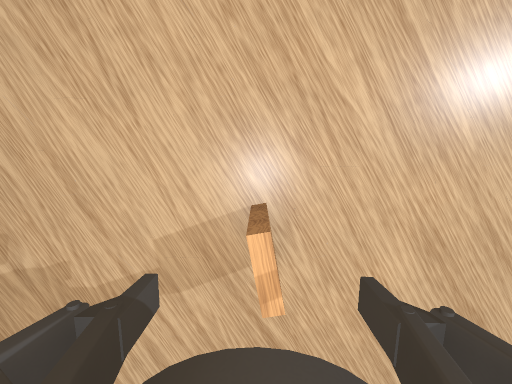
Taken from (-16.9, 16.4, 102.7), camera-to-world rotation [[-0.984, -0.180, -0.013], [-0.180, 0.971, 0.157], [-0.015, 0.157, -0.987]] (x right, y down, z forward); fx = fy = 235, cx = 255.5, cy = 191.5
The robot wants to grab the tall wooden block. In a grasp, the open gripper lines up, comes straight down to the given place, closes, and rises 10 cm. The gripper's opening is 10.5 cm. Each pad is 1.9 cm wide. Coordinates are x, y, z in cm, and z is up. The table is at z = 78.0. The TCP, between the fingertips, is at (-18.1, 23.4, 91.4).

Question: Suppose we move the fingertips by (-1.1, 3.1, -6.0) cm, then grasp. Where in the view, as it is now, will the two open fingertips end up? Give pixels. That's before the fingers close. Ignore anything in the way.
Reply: (200, 285) and (331, 287)

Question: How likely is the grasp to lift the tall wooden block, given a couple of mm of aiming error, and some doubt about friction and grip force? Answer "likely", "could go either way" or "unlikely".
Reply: likely

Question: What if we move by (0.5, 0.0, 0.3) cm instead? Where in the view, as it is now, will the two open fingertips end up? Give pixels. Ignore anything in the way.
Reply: (146, 292) and (352, 296)

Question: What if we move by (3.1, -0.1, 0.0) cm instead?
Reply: (100, 279) and (301, 282)
